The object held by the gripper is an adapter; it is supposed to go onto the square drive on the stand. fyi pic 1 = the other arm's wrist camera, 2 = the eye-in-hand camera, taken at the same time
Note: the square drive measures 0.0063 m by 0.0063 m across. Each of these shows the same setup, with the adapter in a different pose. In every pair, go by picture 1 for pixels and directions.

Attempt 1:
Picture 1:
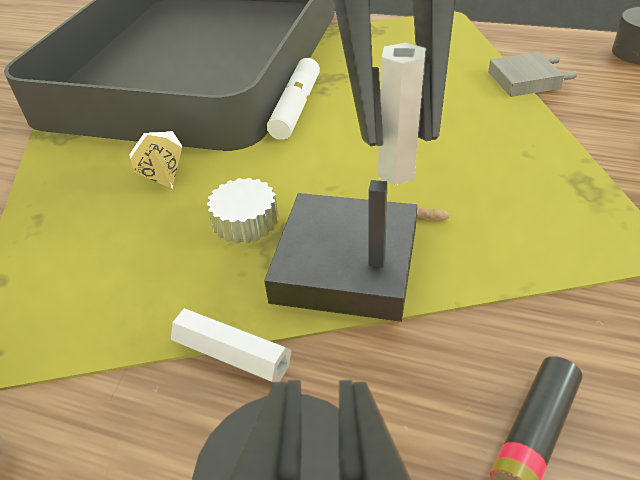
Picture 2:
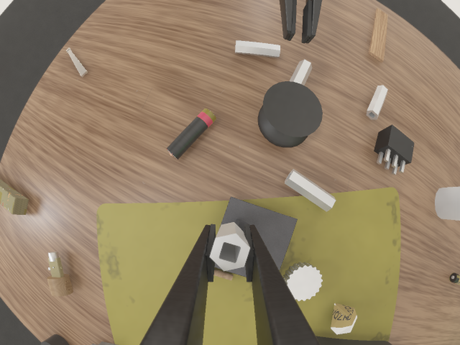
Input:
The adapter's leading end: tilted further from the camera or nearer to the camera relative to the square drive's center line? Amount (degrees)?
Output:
nearer, 2°
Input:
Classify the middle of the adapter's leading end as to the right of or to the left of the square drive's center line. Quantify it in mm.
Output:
right, 6.7 mm
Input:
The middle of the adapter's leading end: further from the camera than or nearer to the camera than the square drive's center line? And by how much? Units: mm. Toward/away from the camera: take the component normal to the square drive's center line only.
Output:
further, 5.1 mm
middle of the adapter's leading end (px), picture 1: (396, 173)

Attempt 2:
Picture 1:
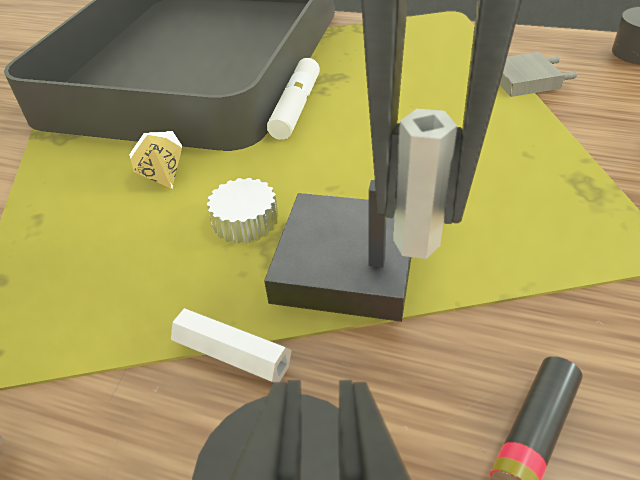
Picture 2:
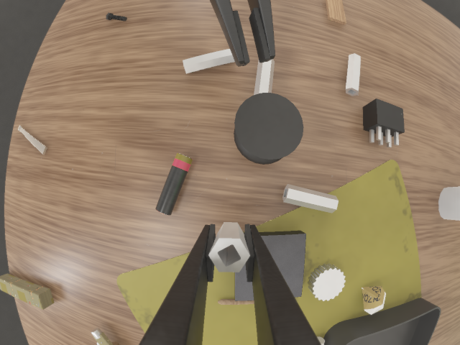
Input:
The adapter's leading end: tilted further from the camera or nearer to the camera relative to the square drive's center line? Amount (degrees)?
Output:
further, 1°
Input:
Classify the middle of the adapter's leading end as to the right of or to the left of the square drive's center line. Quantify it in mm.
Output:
right, 14.2 mm
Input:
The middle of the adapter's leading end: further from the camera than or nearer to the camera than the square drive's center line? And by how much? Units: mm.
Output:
nearer, 30.2 mm
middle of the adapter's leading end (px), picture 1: (416, 243)

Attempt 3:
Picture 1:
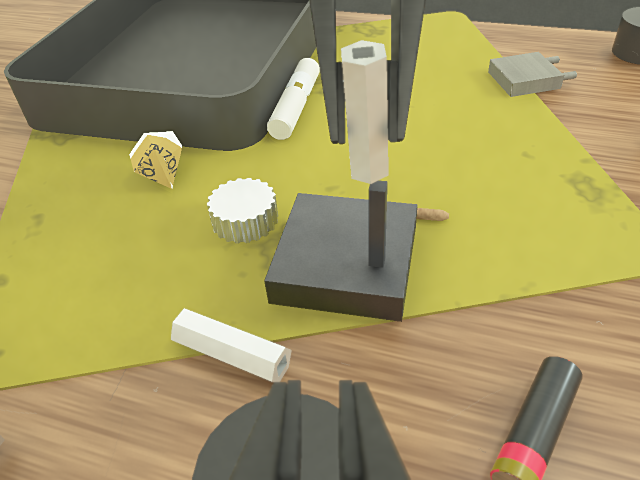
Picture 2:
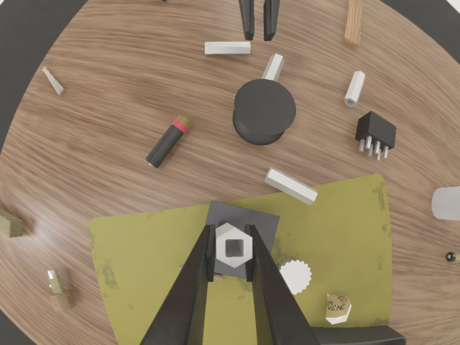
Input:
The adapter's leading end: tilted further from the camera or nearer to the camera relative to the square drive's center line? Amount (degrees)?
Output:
further, 3°
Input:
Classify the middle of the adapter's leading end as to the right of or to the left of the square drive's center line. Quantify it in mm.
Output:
left, 3.3 mm
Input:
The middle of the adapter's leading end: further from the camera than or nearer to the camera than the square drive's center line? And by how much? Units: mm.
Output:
further, 0.7 mm
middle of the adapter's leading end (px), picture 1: (369, 170)

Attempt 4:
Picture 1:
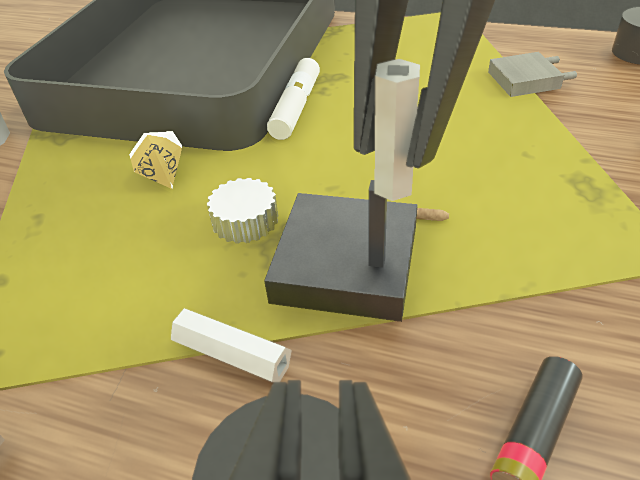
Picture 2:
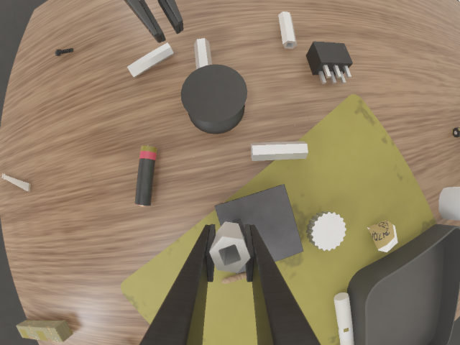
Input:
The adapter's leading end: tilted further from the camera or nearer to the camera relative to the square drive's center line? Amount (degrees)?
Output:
0°
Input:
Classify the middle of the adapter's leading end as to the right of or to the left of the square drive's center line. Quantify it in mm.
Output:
right, 5.7 mm
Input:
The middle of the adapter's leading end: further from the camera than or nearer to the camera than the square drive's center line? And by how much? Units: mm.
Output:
nearer, 1.5 mm
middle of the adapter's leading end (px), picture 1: (393, 188)

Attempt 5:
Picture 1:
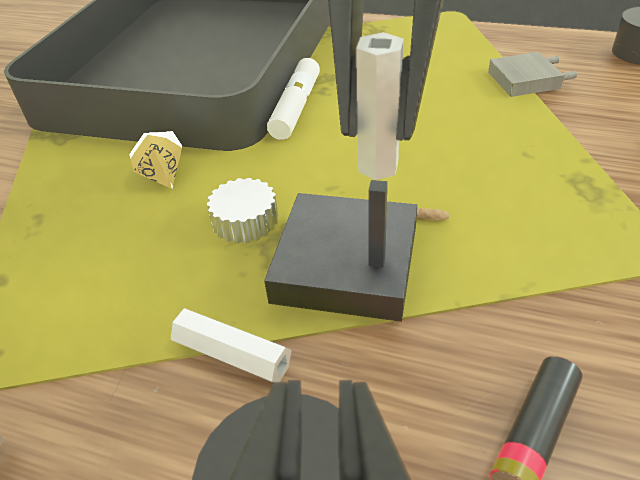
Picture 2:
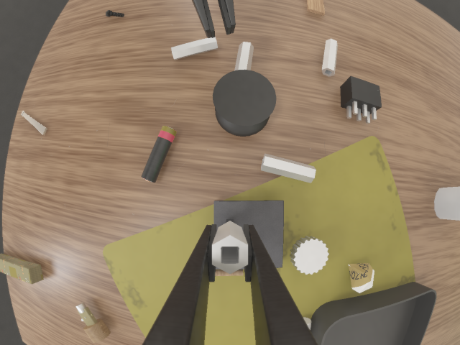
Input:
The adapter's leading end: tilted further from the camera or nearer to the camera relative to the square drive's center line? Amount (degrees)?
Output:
0°
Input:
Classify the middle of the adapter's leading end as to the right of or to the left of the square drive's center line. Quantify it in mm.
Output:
0.0 mm
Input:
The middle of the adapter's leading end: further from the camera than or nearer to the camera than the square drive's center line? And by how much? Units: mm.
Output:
0.0 mm
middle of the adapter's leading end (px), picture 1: (378, 167)

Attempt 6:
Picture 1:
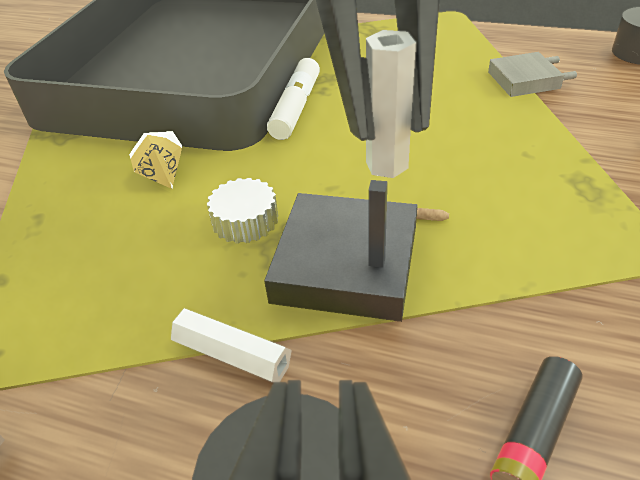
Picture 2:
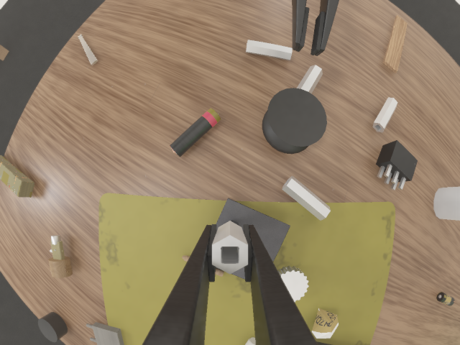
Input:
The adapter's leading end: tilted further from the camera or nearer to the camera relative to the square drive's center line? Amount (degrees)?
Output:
0°
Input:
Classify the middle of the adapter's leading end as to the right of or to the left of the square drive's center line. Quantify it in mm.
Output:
right, 3.1 mm
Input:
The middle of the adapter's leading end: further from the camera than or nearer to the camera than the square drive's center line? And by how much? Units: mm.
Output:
nearer, 0.5 mm
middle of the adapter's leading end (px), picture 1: (387, 166)
